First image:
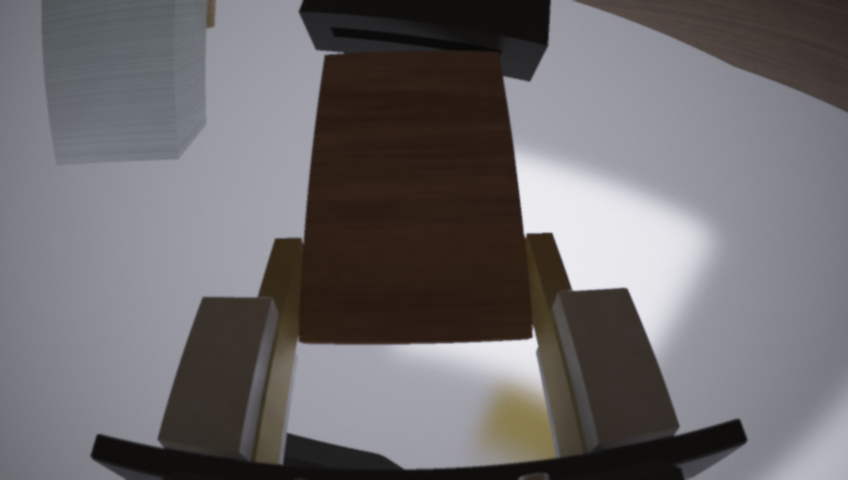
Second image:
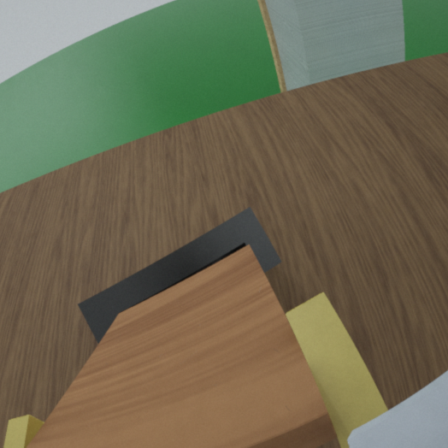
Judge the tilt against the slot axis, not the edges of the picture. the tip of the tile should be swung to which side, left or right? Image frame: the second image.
left

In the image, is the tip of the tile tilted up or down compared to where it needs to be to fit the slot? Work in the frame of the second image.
up
